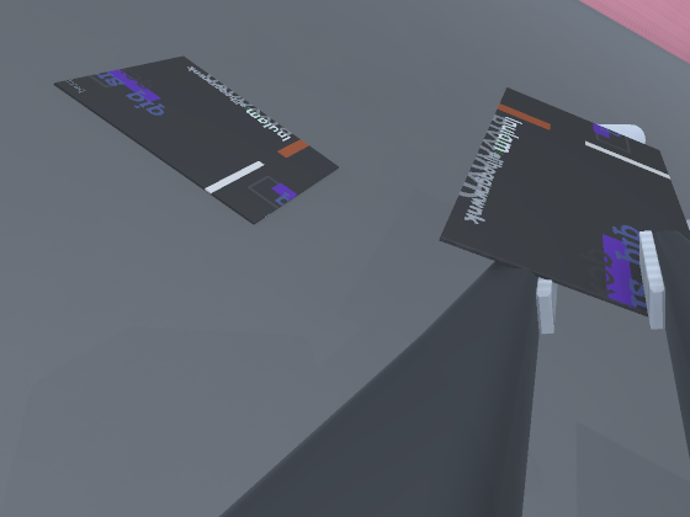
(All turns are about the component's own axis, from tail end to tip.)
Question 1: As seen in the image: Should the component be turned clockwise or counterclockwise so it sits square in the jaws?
counterclockwise
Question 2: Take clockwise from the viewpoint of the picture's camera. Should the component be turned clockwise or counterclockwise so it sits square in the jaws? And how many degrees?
counterclockwise, 27 deg
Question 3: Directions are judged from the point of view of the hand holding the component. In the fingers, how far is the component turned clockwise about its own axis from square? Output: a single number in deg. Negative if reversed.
27
